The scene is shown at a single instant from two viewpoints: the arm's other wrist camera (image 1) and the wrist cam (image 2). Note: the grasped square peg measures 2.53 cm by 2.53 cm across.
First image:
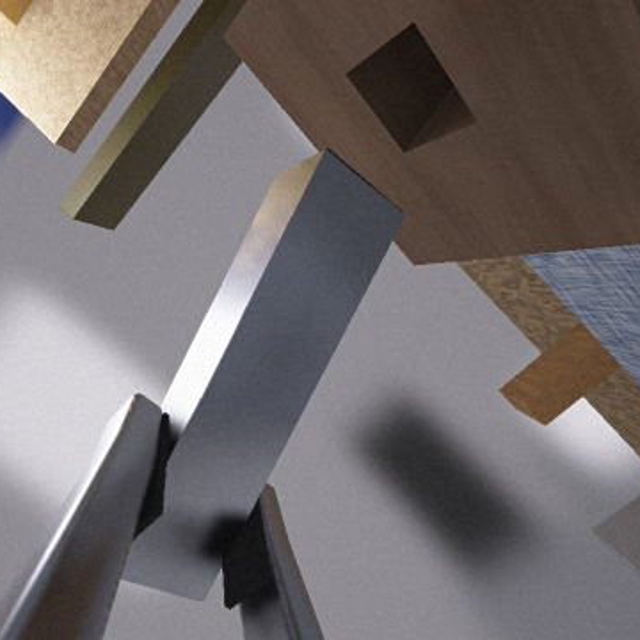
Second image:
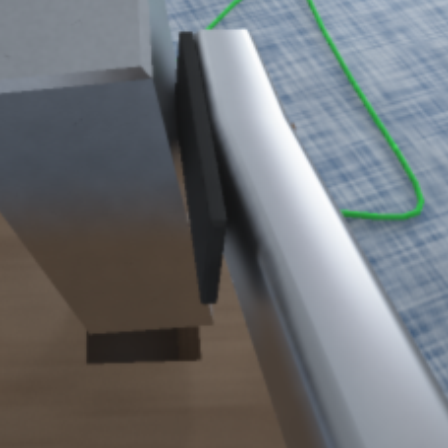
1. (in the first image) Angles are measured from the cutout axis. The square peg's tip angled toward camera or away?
toward
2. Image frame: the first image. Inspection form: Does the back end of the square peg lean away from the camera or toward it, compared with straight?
The back end leans 4° away from the camera.
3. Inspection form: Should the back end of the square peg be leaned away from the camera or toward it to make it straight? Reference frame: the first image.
The back end should be leaned 4° toward the camera.
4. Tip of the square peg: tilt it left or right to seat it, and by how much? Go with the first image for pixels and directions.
Right by 10°
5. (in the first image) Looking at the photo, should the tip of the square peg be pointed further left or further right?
It should be pointed further right.
